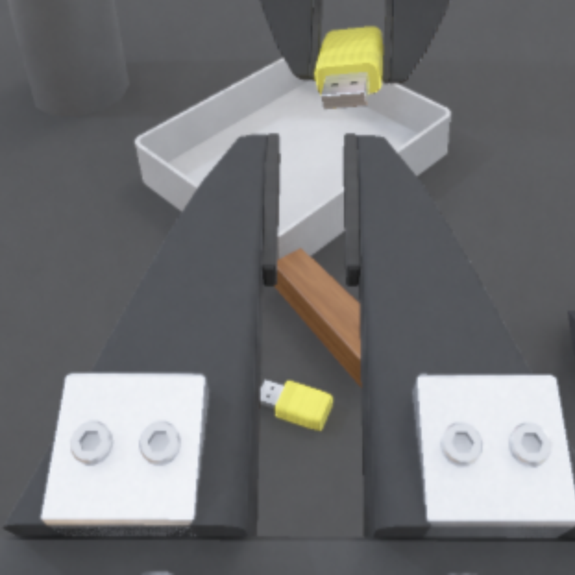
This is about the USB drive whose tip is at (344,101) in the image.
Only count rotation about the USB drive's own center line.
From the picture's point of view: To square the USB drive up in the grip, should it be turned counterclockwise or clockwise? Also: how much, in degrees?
Clockwise, 9°
